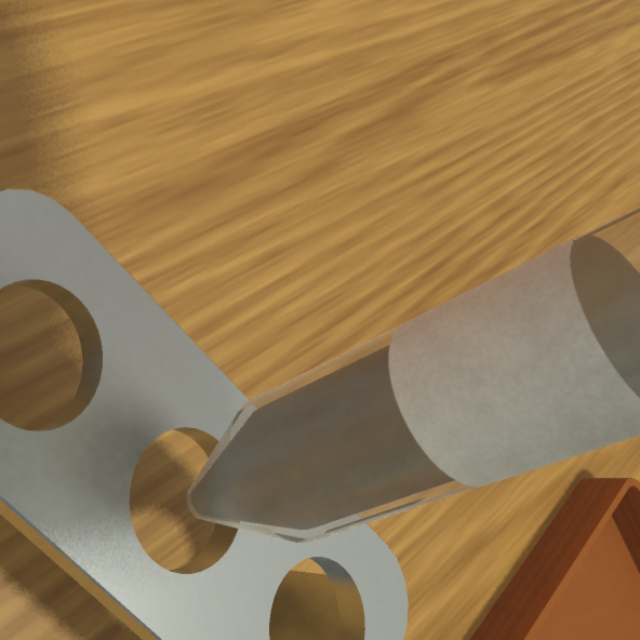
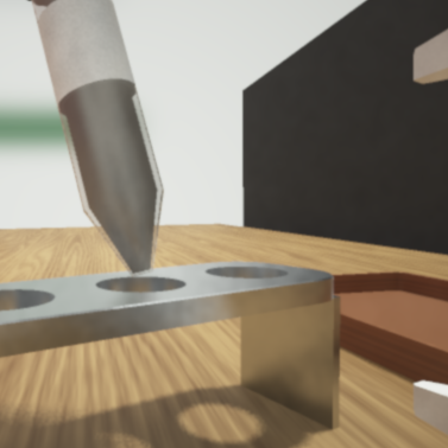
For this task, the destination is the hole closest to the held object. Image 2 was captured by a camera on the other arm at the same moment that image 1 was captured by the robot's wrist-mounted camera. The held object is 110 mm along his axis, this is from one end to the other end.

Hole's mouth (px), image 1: (188, 499)
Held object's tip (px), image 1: (199, 502)
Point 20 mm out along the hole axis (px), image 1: (261, 502)
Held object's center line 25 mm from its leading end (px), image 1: (298, 461)
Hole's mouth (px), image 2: (140, 283)
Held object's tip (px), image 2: (142, 274)
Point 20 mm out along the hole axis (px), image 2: (139, 214)
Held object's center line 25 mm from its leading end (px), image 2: (121, 191)
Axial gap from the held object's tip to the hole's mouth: 2.8 mm
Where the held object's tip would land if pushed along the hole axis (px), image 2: (142, 283)
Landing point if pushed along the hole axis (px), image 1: (190, 501)
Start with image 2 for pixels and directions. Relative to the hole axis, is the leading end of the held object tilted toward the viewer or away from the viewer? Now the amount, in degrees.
10 degrees toward
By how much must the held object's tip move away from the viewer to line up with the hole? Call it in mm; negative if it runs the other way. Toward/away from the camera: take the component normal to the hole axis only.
-0.2
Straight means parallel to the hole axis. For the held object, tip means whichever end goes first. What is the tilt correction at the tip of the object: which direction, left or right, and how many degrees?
Left, 13°
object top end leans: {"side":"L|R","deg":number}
{"side":"L","deg":13}
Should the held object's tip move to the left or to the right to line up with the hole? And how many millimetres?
0.6 mm left
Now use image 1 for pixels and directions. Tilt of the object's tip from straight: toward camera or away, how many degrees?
Toward, 4°
